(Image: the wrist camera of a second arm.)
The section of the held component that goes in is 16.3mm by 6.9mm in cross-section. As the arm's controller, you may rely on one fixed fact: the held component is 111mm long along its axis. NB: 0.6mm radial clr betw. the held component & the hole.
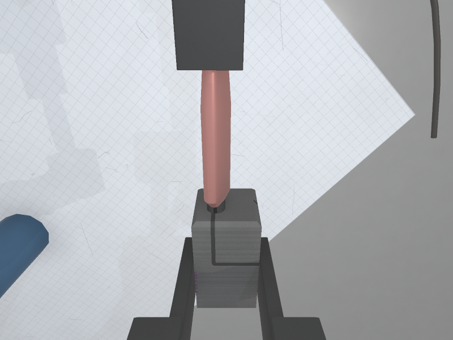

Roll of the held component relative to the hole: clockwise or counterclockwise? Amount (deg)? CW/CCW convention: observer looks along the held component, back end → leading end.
Clockwise, 26 degrees
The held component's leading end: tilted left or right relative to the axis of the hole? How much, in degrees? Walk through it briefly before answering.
Leading end at (217, 201)
50 mm back along its center line: (216, 85)
If it were straight, that would be at (215, 85)
The difference has a component of 0.4 px right
At about 2.78 px/mm, that's 0.4 / 2.78 = 0.1 mm
Its back end leans asin(0.1 / 50) = 0° that way
So: 0 degrees
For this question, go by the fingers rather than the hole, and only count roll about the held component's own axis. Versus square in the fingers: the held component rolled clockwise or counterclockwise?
Clockwise
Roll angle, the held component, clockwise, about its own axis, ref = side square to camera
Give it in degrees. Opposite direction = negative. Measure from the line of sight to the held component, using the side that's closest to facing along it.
+28
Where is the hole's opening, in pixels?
(216, 201)
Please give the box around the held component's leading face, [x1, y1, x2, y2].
[209, 195, 225, 207]
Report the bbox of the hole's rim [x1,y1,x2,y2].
[206, 191, 225, 213]
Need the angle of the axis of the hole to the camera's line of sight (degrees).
57 degrees
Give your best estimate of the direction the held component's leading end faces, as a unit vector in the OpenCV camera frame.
[0.00, 0.89, 0.46]
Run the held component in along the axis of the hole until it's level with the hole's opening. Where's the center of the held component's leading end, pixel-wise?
(217, 201)
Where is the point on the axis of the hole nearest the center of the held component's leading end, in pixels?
(216, 201)
